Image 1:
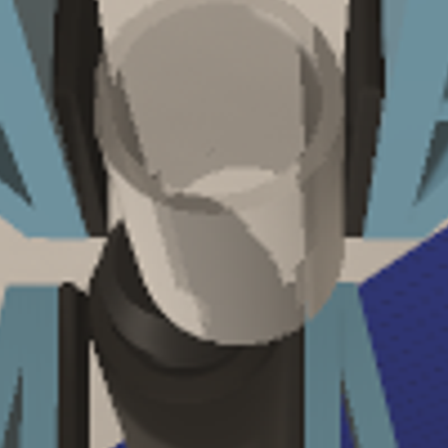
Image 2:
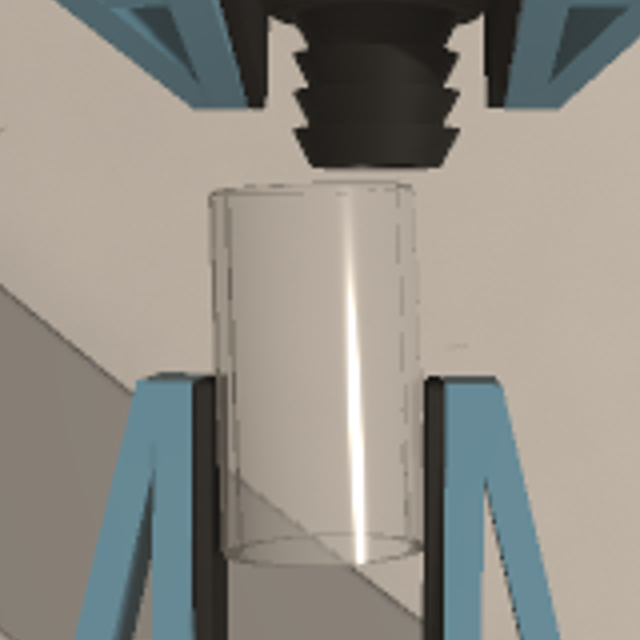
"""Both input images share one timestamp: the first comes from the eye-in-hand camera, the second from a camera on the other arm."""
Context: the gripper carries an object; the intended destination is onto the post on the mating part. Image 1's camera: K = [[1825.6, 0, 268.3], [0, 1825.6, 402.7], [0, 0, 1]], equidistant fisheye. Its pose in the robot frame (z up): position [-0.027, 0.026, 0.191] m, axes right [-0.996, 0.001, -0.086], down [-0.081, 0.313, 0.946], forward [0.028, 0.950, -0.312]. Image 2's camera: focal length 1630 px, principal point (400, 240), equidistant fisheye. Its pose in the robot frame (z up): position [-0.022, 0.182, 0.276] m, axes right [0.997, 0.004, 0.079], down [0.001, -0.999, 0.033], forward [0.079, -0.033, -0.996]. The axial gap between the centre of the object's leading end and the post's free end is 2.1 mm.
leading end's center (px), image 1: (241, 247)
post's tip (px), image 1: (177, 257)
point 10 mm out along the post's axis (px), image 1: (171, 220)
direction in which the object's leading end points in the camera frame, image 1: [0.04, 0.26, 0.97]
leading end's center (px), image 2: (311, 189)
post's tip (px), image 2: (376, 166)
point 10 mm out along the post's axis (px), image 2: (376, 274)
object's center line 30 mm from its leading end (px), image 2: (323, 510)
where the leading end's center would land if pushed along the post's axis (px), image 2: (311, 166)
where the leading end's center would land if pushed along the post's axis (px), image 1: (242, 254)
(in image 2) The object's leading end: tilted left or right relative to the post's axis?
left
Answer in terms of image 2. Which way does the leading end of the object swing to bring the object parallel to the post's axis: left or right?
right
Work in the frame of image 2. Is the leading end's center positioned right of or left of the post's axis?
left
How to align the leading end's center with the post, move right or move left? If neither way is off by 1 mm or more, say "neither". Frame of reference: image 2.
right
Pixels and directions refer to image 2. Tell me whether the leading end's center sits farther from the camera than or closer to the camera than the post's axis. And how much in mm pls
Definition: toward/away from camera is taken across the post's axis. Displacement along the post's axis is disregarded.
farther, 0.5 mm
